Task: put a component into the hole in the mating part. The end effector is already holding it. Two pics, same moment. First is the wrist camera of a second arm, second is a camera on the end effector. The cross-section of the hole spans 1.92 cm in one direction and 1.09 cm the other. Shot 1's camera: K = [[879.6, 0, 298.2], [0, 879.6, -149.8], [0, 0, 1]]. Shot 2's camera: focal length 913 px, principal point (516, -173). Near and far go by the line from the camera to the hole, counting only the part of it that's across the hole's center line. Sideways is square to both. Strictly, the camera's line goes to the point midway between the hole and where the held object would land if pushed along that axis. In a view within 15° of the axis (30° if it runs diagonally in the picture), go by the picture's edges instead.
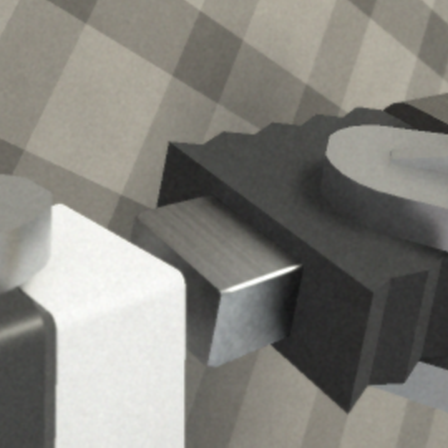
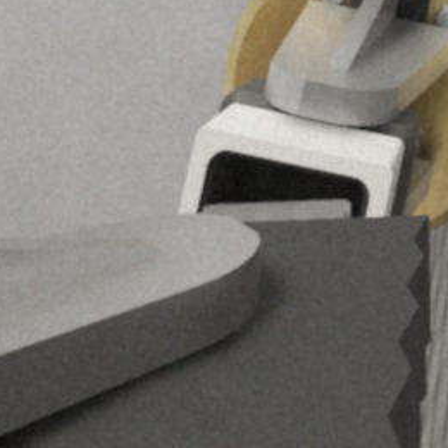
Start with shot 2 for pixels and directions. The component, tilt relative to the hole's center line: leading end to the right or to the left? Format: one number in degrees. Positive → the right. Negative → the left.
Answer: -3

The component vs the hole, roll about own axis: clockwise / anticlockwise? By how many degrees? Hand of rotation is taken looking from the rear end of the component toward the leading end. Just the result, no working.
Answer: 13 degrees anticlockwise

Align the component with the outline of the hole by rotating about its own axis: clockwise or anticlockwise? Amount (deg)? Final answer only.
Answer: 13 degrees clockwise

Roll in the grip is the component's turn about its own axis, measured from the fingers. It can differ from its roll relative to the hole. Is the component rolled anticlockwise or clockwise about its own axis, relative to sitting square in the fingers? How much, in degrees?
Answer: 0 degrees

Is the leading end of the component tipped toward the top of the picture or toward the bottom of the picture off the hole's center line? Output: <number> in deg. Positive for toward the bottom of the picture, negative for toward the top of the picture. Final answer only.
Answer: -3

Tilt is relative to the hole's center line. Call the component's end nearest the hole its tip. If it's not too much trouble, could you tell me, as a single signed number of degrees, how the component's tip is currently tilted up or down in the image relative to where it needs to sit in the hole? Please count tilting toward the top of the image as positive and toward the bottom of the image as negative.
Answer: +3°
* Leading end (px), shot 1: (168, 287)
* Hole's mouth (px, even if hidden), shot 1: (113, 320)
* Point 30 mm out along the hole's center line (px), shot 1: (331, 242)
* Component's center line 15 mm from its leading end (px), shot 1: (271, 253)
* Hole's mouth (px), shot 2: (281, 214)
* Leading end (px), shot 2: (279, 237)
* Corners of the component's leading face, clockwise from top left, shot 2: (209, 204), (348, 199), (349, 269), (210, 275)
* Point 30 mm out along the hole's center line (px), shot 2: (197, 331)
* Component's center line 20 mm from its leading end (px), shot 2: (235, 330)
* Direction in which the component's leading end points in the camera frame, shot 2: [-0.05, 0.01, 1.00]
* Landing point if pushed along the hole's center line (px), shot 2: (295, 213)
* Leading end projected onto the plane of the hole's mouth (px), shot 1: (104, 309)
